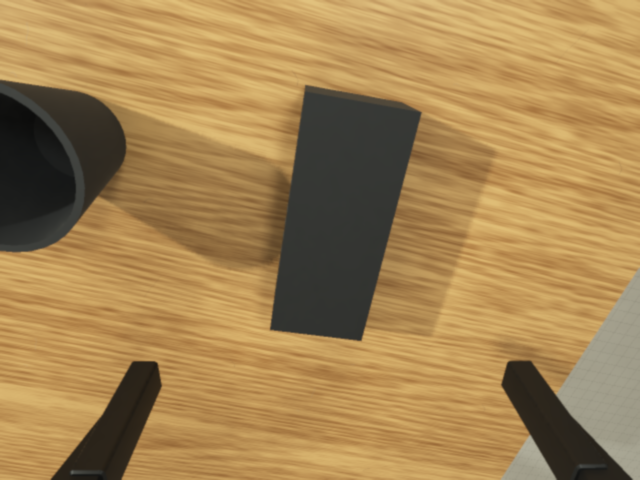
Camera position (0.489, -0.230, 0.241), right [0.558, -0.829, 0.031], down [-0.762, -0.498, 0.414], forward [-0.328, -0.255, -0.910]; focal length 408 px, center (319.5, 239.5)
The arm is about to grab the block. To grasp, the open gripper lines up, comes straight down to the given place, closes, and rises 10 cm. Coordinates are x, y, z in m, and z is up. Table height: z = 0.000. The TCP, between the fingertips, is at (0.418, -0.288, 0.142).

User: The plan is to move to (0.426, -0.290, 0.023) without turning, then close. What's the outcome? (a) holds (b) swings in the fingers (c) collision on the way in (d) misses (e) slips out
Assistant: a

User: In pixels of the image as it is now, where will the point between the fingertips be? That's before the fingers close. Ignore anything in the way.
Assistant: (333, 218)

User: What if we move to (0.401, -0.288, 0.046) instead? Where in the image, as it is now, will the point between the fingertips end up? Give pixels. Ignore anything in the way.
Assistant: (306, 267)

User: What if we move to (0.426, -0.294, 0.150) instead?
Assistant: (370, 383)

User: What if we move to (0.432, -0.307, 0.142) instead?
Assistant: (412, 369)

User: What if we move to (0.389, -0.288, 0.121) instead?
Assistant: (288, 383)

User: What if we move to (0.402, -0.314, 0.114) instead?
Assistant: (362, 377)

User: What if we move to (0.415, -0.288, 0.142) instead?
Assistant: (330, 378)

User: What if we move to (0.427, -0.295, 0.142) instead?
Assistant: (370, 363)
